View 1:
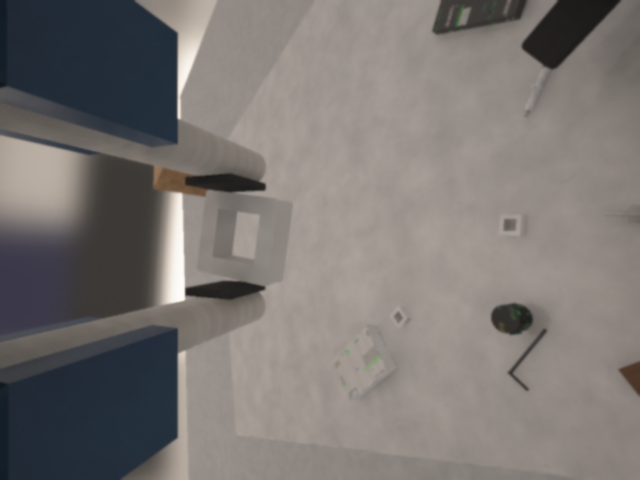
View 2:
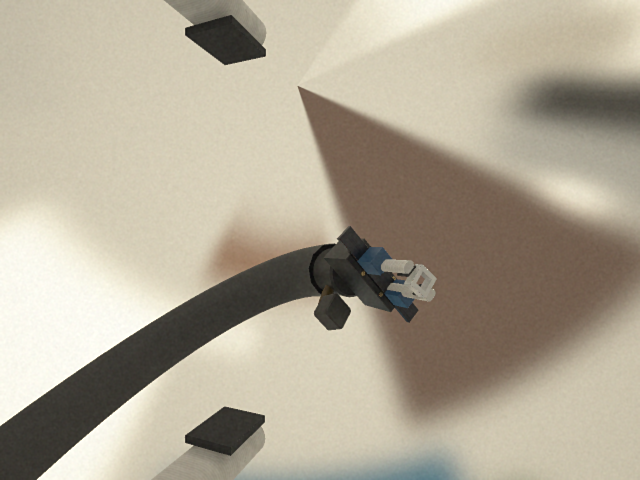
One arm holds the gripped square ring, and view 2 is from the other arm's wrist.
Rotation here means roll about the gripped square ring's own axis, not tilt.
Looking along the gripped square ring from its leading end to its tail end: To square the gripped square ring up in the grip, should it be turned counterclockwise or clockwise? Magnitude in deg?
Clockwise, 8.5°
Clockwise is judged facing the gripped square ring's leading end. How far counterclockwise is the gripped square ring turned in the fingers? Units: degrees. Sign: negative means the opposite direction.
+8.5
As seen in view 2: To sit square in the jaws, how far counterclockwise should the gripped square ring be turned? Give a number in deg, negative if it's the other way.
-8.5
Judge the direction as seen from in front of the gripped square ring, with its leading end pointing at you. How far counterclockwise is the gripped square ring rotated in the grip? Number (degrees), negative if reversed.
+8.5
